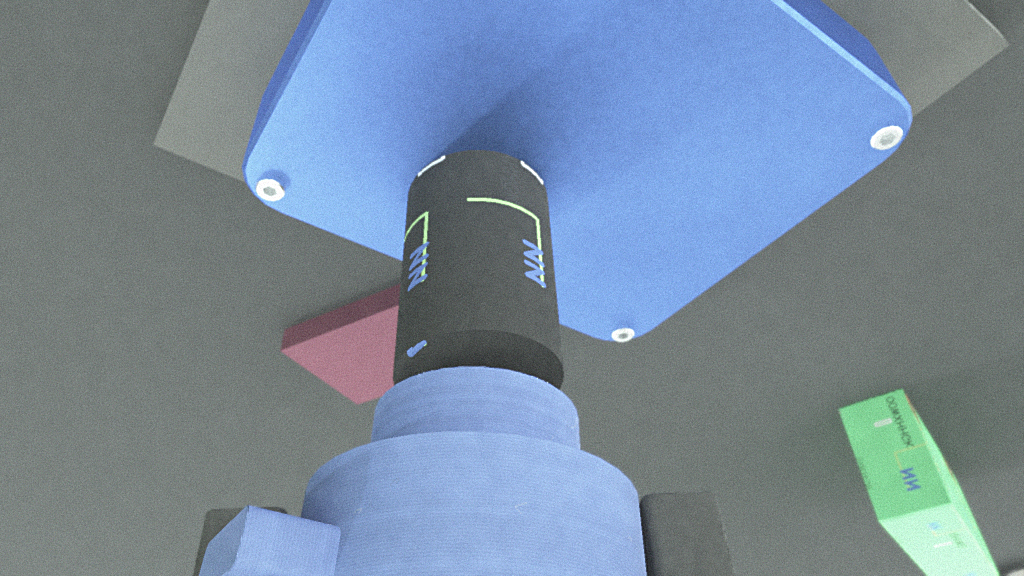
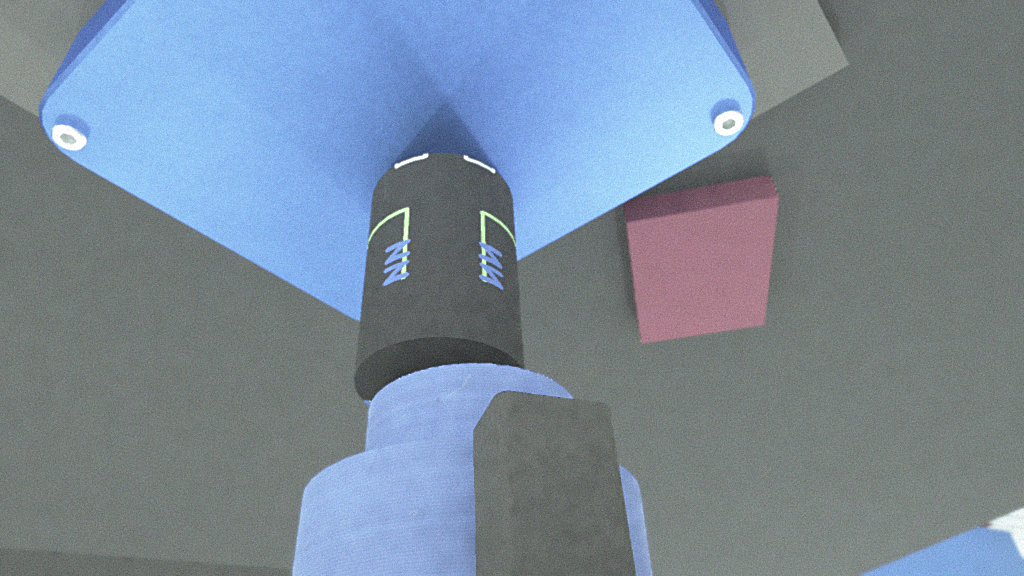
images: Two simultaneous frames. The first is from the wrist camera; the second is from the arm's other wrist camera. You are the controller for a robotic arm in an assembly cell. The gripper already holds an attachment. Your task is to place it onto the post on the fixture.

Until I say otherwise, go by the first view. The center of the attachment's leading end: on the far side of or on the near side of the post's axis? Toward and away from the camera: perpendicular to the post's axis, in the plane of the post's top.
far side
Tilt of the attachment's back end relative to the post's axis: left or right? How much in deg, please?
2.2° left
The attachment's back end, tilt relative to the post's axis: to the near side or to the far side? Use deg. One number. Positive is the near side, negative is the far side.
0.0
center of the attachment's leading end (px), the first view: (476, 420)
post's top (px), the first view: (478, 379)
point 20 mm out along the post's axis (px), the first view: (479, 524)
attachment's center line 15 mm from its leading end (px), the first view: (472, 528)
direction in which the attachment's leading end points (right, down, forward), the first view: [0.01, -0.77, 0.63]
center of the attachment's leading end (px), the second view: (473, 413)
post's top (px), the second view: (440, 384)
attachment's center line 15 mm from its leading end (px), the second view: (473, 524)
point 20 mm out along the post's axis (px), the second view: (438, 531)
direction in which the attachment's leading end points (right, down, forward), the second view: [-0.03, -0.81, 0.59]
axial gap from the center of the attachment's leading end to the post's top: 3.6 mm
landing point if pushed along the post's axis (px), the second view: (472, 390)
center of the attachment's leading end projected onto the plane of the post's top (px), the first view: (476, 397)
